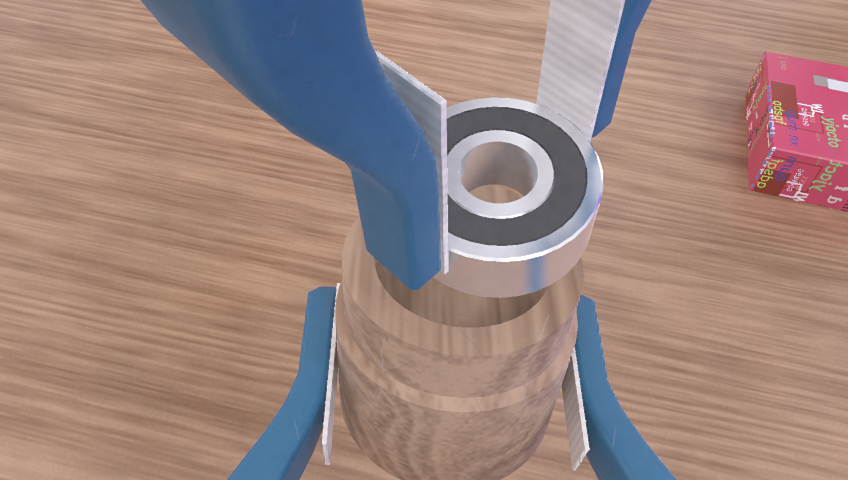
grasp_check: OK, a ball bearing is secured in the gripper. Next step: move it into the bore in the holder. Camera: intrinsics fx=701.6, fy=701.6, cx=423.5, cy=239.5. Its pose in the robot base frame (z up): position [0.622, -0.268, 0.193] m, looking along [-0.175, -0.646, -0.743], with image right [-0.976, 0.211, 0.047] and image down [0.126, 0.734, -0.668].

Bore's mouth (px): (462, 257)
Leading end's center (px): (494, 213)
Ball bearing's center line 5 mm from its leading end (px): (496, 192)
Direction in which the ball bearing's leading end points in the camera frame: [0.04, 0.54, 0.84]
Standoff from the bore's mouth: 12.9 mm
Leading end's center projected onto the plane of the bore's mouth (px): (484, 274)

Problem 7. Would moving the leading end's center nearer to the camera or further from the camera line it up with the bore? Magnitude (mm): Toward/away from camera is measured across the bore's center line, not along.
Further, 3.0 mm

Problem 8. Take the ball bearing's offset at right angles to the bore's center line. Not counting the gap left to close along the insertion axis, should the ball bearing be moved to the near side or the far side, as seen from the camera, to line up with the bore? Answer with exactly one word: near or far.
far

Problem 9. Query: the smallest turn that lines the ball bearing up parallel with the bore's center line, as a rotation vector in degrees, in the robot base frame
[11, -7, 0]

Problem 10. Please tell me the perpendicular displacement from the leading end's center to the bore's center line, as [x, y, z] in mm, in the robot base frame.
[2.4, -4.1, -0.2]

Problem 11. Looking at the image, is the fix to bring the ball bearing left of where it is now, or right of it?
The fix is to bring it left.

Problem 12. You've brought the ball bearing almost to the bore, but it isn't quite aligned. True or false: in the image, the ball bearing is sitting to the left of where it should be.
False

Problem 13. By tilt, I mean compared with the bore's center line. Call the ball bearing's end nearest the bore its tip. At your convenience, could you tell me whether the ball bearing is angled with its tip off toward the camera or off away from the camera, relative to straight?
Away

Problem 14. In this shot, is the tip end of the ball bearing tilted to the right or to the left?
It's tilted to the right.

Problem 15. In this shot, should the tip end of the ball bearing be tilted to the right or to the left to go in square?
It should be tilted to the left.

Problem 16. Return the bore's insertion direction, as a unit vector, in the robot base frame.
[0.02, 0.06, -1.00]
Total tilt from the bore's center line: 13°
